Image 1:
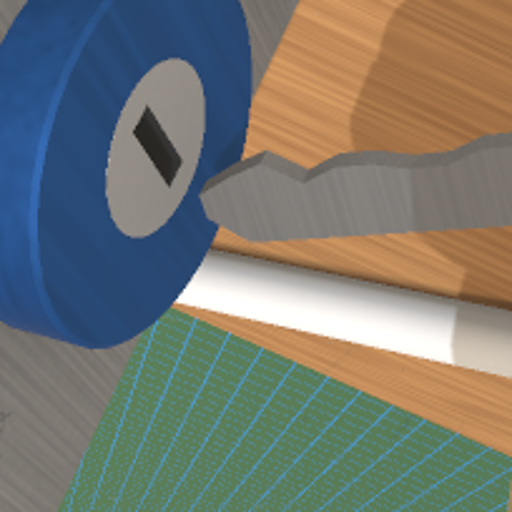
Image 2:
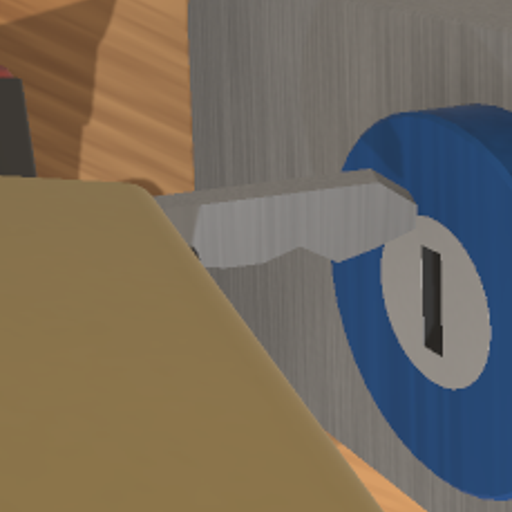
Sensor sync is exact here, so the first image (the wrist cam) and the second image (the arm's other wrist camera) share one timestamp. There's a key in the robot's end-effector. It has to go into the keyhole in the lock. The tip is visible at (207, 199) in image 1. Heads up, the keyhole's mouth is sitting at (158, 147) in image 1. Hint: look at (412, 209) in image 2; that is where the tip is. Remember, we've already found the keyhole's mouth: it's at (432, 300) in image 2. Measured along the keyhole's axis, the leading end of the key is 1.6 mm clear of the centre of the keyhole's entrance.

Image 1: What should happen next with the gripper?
Swing the key's back end 15° toward the bottom of the picture, pivoting on its tip. Roll it 22° anticlockwise, as seen from its back end. Move the key 3.1 mm toward the top of the picture and 7.2 mm nearer to the camera. Then push it straight in.
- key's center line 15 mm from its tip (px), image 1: (381, 187)
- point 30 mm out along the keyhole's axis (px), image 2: (81, 349)
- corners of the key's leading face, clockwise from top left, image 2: (408, 191), (417, 205), (415, 228), (407, 214)
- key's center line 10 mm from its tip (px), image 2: (284, 225)
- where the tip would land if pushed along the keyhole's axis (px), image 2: (430, 207)
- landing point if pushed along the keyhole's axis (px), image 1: (189, 195)

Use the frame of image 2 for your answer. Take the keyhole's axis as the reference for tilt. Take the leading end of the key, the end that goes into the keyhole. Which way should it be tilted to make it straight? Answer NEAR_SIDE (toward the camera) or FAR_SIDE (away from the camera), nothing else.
FAR_SIDE

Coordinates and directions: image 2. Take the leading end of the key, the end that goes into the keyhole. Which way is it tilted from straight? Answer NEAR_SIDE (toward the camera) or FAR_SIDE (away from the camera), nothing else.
NEAR_SIDE
